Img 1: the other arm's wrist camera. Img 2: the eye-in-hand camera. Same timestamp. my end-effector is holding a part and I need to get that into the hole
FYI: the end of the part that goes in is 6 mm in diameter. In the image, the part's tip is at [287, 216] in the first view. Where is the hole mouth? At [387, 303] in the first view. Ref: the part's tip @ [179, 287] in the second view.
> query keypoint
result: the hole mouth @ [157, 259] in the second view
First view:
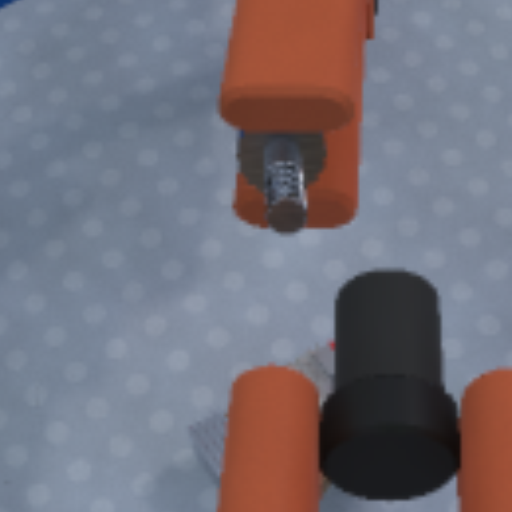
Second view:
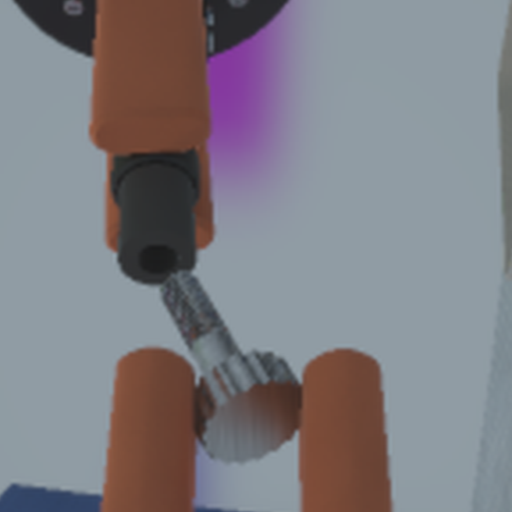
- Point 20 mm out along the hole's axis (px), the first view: [385, 192]
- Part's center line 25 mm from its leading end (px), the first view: [280, 147]
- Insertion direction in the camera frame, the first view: [0.02, 0.76, -0.66]
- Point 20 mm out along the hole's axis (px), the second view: [159, 355]
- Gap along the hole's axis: 18.9 mm
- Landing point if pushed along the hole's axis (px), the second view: [175, 196]
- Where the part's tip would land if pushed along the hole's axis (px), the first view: [279, 322]
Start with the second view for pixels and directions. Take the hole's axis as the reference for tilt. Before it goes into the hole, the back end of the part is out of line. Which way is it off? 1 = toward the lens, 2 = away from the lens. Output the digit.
1
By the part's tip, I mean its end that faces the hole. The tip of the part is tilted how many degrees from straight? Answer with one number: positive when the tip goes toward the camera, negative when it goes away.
-7°
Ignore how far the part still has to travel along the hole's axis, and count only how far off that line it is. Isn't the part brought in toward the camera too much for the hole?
Yes
